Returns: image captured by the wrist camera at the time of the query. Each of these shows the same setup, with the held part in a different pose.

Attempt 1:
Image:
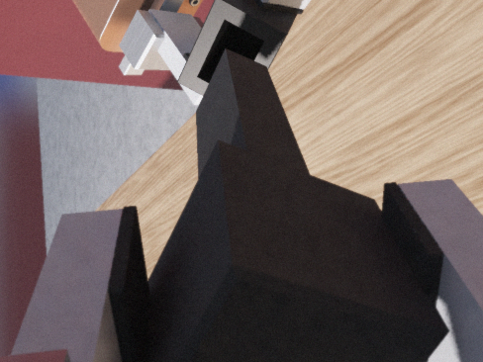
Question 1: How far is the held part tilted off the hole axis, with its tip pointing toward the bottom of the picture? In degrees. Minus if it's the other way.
0.0

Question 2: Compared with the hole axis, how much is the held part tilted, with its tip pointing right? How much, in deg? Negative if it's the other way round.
-16.8

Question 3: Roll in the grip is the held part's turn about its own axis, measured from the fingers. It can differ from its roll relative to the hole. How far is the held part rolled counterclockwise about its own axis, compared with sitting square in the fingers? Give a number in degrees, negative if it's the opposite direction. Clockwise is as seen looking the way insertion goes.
-27.9

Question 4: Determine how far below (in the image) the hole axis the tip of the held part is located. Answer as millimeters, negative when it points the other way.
1.3

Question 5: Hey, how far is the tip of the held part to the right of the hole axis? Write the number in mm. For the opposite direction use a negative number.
5.0
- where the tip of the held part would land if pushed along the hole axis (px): (245, 64)

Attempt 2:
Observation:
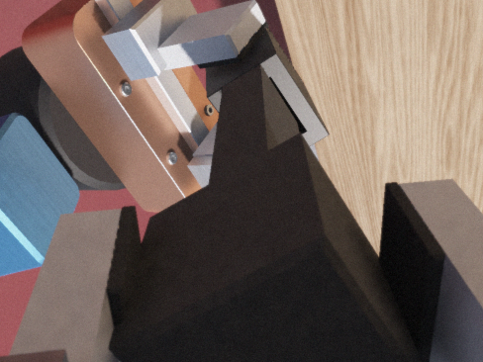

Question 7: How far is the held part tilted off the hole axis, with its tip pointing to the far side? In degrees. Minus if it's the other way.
4.1

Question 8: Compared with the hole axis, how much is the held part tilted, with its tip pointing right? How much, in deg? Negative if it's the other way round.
3.5

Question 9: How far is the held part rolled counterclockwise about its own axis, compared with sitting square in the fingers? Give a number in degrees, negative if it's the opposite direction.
29.2

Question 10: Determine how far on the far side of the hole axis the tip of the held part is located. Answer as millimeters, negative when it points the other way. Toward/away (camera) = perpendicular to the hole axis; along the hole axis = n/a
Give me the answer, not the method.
-7.9

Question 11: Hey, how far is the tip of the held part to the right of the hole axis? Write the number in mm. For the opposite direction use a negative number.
-1.8
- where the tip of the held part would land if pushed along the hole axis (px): (257, 95)

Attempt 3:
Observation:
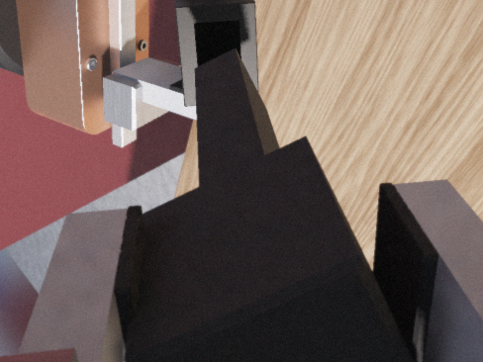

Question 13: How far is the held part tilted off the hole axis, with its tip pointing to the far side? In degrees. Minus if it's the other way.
-2.5

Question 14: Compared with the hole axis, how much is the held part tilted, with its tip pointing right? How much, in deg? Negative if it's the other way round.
1.9

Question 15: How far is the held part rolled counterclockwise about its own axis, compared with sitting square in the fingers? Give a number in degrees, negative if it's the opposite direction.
23.6

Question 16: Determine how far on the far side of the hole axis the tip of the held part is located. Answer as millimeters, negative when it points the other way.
4.0

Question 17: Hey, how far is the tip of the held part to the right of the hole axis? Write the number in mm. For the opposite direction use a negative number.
0.9
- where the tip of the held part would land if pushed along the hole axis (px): (225, 66)

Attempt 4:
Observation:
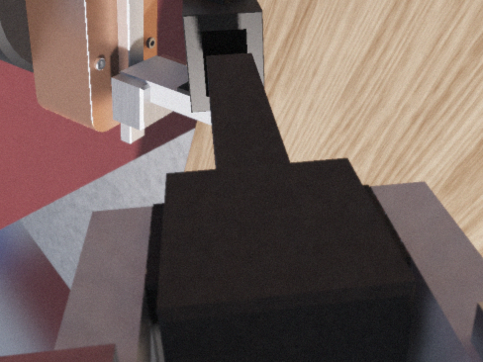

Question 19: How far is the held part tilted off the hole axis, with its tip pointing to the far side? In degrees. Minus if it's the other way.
0.0

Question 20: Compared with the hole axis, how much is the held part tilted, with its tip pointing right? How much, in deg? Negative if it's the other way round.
0.0

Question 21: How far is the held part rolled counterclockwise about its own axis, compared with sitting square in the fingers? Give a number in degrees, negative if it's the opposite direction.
0.0

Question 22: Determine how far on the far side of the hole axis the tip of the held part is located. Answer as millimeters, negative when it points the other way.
0.0

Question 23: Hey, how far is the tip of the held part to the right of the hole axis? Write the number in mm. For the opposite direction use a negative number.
0.0
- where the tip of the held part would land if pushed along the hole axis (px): (225, 63)

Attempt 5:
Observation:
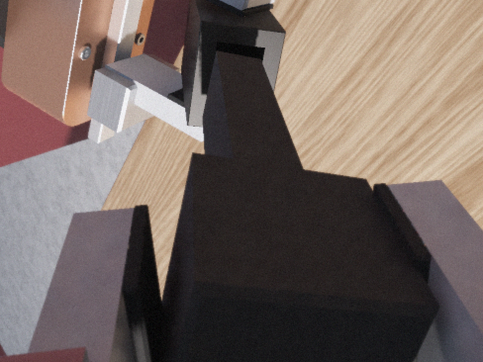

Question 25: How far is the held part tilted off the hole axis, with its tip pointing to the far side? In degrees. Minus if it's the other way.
1.2

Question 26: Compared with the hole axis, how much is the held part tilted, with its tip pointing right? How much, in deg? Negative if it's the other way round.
2.4

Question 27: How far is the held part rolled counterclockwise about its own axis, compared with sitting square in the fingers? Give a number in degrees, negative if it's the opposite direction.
-15.2

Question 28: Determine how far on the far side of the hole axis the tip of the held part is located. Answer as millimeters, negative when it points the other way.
-0.7

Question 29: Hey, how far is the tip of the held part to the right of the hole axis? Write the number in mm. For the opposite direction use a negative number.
-2.0
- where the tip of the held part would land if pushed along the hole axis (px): (228, 80)

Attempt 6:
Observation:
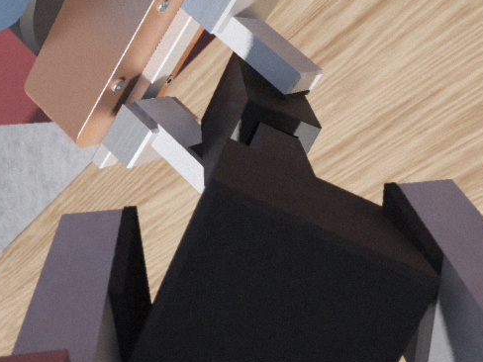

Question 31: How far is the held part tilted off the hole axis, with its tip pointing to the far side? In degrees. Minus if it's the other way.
18.1

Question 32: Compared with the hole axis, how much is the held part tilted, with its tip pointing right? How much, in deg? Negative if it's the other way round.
2.5

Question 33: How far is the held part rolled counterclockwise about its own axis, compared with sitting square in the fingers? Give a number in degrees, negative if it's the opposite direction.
-28.2

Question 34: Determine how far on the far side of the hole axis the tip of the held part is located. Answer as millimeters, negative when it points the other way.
-1.7

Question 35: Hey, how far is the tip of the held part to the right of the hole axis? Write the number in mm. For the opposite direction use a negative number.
0.7
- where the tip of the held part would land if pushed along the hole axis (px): (263, 153)

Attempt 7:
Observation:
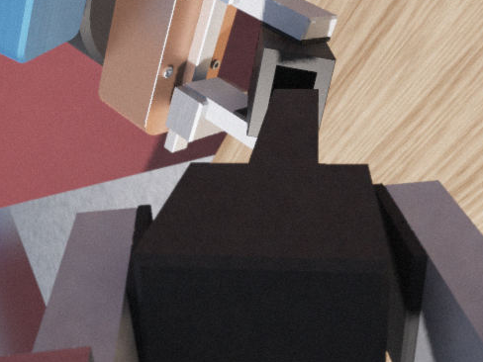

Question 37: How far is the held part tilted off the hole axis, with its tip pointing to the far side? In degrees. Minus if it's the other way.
5.5

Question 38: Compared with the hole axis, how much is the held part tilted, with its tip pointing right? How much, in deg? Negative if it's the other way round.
5.6

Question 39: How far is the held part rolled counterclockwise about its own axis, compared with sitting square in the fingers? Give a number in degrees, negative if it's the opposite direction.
-1.0

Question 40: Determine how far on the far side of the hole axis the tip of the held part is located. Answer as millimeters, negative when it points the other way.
-2.3

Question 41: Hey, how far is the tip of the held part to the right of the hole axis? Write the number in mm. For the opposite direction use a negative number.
0.5
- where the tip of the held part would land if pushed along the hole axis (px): (290, 92)

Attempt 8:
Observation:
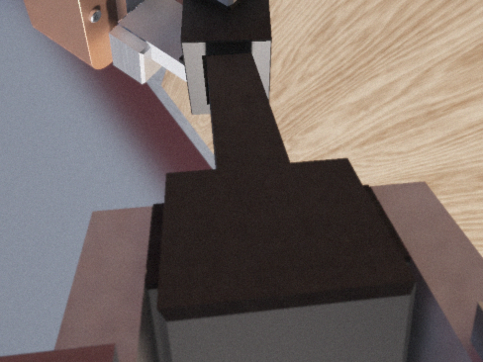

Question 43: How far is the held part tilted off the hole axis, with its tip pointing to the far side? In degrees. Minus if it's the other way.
28.6

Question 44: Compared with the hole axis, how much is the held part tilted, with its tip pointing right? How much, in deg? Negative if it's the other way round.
-3.7

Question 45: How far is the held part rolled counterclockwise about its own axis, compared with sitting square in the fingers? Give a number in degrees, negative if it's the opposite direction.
0.0

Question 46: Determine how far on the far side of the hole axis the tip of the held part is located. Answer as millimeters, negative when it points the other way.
-3.3

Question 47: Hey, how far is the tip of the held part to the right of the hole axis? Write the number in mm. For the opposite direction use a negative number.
0.6
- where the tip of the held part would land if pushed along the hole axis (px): (230, 73)
